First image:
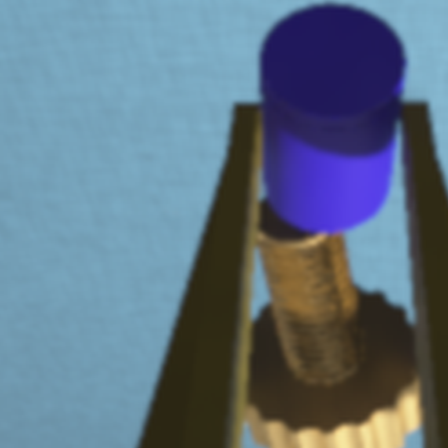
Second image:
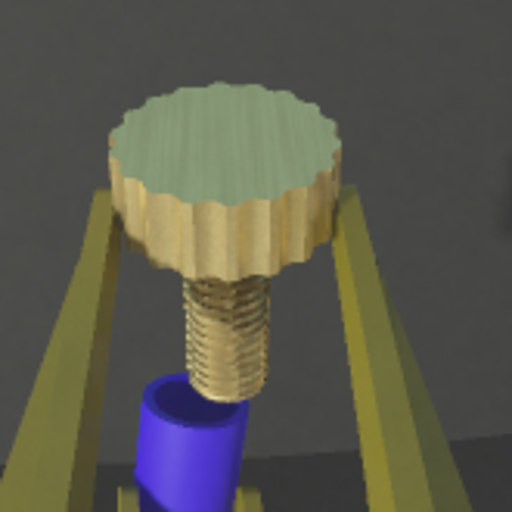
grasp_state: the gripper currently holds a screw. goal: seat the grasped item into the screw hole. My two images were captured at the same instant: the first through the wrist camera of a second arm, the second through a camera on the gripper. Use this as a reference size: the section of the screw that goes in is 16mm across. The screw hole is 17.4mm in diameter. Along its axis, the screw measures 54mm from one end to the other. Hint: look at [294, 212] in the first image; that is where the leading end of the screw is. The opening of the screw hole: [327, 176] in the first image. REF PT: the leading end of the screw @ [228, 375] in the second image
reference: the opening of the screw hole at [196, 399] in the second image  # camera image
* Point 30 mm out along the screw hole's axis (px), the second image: [213, 265]
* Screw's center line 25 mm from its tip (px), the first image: [314, 305]
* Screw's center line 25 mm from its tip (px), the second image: [227, 277]
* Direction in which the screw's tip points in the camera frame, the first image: [-0.14, -0.81, -0.56]
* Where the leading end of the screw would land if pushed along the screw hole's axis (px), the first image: [294, 188]
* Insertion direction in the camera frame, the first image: [0.01, -0.65, -0.76]
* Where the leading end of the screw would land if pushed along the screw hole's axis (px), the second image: [223, 407]
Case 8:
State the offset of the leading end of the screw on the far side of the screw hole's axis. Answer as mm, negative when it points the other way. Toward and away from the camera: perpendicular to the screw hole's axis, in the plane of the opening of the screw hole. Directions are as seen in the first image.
-3
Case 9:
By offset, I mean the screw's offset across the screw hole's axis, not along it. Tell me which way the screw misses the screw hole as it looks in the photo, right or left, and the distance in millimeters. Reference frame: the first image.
Left, 5 millimeters
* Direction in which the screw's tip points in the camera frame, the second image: [0.03, 0.87, 0.49]
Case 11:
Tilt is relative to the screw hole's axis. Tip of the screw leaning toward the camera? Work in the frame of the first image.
No
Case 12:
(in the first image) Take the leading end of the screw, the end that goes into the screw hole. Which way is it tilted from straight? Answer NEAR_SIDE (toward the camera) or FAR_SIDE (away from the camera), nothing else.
FAR_SIDE
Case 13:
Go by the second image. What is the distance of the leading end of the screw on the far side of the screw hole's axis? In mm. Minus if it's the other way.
-1
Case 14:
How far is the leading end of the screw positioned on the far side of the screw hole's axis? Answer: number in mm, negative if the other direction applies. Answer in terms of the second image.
-1
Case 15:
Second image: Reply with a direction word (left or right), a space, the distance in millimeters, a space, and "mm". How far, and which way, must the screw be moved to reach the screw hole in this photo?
left 6 mm
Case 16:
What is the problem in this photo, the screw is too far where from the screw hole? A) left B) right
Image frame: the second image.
B
